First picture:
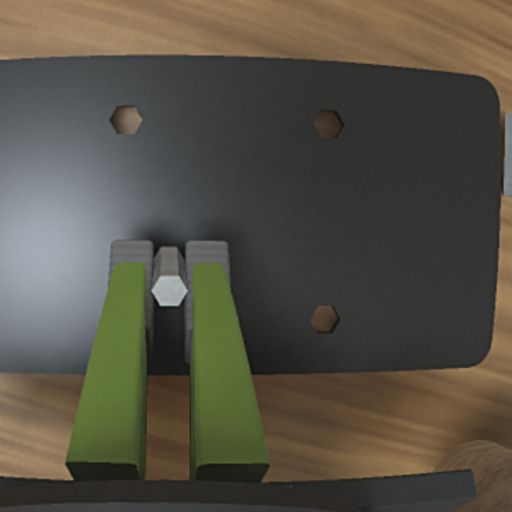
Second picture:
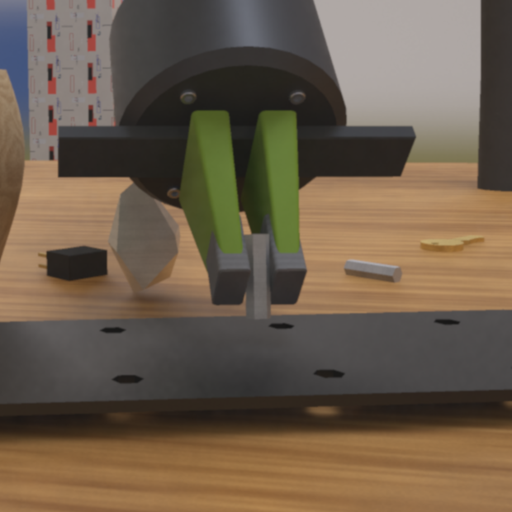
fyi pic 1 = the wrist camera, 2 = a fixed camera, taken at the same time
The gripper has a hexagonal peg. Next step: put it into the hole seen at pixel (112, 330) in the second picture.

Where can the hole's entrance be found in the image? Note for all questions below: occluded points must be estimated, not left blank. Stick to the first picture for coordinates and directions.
(325, 319)
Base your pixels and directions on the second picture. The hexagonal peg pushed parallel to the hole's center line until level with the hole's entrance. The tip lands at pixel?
(258, 340)
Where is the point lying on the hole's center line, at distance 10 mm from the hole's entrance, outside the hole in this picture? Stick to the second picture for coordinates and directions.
(112, 298)
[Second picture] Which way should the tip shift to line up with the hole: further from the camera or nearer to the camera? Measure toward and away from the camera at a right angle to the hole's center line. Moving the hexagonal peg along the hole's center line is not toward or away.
Further
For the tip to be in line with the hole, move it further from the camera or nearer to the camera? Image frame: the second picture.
Further
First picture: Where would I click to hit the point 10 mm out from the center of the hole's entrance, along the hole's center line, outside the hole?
(335, 327)
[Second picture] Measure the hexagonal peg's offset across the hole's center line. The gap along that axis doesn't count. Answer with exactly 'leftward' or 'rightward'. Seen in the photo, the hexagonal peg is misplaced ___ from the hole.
rightward
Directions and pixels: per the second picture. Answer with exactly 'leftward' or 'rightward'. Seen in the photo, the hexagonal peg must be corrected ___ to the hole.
leftward
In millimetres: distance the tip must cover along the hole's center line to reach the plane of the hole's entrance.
6.6 mm
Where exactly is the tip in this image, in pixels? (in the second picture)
(258, 318)
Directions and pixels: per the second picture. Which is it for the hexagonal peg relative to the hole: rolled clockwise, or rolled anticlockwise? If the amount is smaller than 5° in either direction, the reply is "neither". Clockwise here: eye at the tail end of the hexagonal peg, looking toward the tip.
neither
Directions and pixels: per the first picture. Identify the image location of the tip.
(168, 259)
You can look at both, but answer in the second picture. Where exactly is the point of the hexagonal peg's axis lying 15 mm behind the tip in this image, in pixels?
(257, 266)
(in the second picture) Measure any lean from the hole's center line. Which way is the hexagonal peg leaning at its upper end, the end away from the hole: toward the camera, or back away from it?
Back away from it
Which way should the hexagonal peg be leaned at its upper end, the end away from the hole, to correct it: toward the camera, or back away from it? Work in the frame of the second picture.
Toward the camera
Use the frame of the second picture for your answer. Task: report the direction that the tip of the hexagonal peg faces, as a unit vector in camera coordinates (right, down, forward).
[0.02, 1.00, -0.02]
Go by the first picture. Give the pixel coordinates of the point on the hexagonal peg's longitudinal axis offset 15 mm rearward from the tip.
(169, 277)
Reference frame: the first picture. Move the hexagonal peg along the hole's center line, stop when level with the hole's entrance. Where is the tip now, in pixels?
(168, 257)
